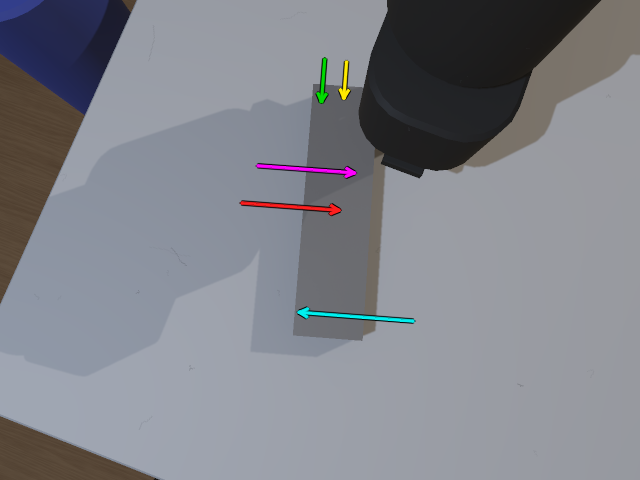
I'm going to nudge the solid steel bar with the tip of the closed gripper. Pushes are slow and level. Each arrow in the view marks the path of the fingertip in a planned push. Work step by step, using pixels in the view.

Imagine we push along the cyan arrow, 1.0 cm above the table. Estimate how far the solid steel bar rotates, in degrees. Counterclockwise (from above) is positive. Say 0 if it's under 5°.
Center of mass: (336, 210)
Path: (413, 321) to (299, 312)
Looking along the push, its line passes 5.7 cm left of the center of mass.
Pushing on the left turns it clockwise.
Answer: -26
